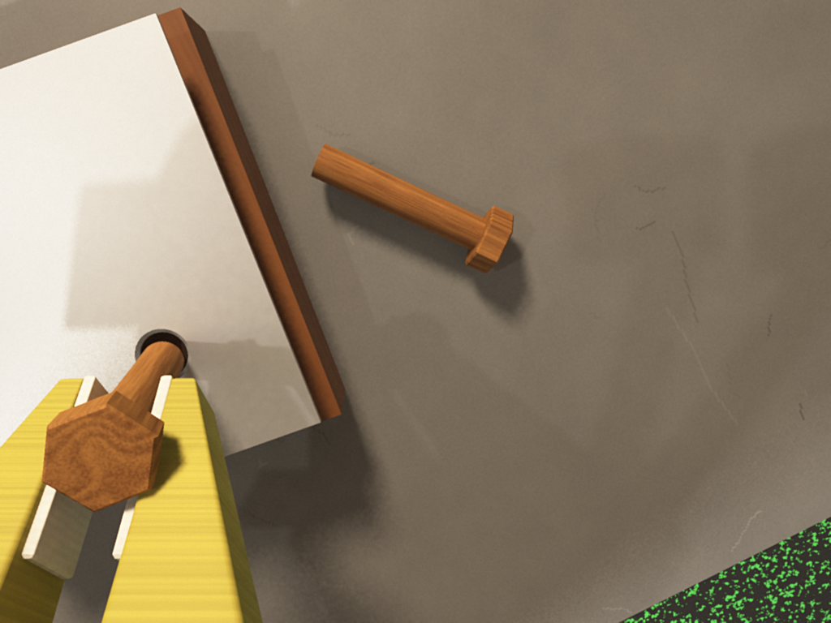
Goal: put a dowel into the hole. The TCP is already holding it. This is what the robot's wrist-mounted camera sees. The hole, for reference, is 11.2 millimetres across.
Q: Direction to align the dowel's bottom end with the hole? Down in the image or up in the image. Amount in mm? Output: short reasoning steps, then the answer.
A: Leading end at (162, 361), hole at (163, 355)
Gap along the axis ≈ 1.9 mm
Pushed straight in, it lands at (165, 359)
Its miss has a component of 3.2 px down in the image
Scale that way ≈ 4.11 px/mm
Offset = 3.2 / 4.11 = 0.8 mm
=> 0.8 mm up
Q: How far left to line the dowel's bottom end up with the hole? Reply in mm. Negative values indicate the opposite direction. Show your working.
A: Leading end at (162, 361), hole at (163, 355)
Gap along the axis ≈ 1.9 mm
Pushed straight in, it lands at (165, 359)
Its miss has a component of 2.4 px right
Scale that way ≈ 4.31 px/mm
Offset = 2.4 / 4.31 = 0.6 mm
=> +0.6
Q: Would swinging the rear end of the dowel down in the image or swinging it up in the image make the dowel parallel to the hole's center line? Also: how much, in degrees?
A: 1° up
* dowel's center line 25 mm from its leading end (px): (140, 396)
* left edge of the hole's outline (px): (138, 356)
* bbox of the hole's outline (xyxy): [138, 332, 187, 378]
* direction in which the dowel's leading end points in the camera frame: [-0.21, -0.20, 0.96]
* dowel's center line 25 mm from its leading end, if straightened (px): (119, 394)
